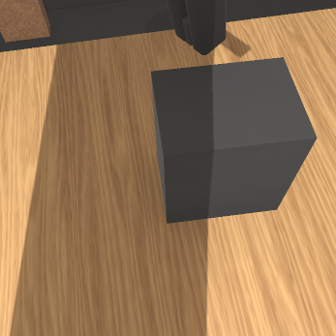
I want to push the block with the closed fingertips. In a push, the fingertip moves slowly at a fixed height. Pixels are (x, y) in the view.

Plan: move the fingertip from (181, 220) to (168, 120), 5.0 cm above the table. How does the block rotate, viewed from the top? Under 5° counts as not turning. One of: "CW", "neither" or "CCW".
CW
